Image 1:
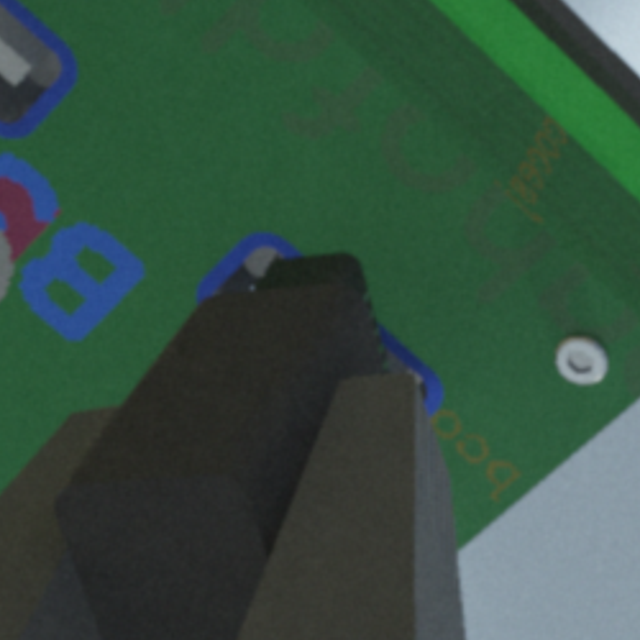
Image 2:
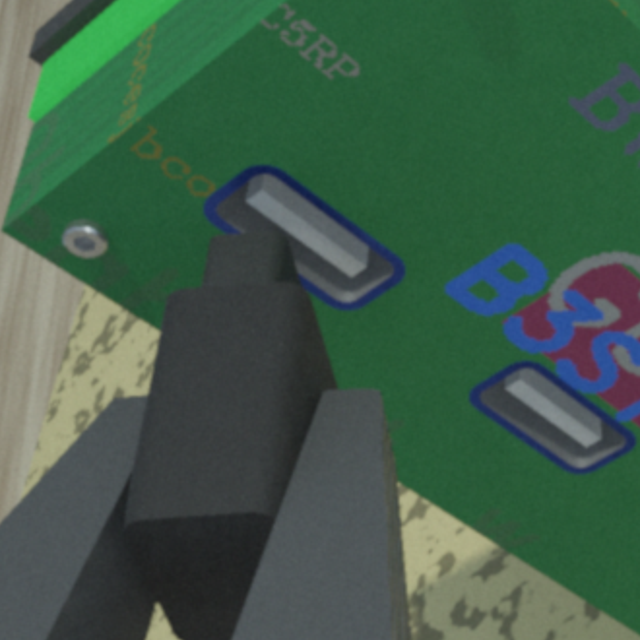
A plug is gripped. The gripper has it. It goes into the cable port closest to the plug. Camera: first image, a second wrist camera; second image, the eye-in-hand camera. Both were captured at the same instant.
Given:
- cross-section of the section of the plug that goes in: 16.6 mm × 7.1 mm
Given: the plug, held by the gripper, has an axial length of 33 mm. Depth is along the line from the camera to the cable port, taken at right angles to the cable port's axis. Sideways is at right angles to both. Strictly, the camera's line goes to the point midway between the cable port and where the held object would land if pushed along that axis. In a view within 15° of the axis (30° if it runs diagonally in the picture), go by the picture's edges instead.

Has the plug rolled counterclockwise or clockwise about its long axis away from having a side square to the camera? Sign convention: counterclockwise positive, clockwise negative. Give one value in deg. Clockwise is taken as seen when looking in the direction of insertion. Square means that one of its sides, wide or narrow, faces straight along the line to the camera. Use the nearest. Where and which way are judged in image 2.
18.8
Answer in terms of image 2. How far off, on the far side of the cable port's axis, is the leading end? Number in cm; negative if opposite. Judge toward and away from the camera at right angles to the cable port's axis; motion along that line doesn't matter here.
0.27
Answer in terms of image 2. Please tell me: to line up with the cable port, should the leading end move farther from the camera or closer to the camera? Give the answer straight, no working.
Closer
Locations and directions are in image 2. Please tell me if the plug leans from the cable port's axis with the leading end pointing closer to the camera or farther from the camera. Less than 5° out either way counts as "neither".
neither
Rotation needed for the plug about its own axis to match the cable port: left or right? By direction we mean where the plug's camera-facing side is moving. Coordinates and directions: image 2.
Left
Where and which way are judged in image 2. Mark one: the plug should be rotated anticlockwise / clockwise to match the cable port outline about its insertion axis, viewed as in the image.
anticlockwise
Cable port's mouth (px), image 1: (320, 345)
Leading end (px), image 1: (340, 355)
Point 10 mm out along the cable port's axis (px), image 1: (280, 409)
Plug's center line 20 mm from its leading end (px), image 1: (253, 496)
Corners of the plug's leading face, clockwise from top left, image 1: (264, 257), (358, 249), (412, 448), (322, 455)
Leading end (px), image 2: (267, 295)
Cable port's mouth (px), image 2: (307, 240)
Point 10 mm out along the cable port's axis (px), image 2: (297, 316)
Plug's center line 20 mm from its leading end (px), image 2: (243, 460)
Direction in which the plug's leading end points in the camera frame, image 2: [-0.05, -0.77, 0.64]
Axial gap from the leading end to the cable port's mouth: 0.53 cm
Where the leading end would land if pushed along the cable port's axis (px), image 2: (273, 255)
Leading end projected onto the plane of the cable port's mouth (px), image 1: (360, 322)
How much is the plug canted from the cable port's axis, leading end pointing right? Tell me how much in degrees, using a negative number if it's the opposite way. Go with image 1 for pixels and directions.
0.0
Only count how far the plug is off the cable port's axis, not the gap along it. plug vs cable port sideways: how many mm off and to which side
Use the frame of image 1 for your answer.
1.6 mm, right
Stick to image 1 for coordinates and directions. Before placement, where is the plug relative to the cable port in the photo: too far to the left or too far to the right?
It's too far to the right.
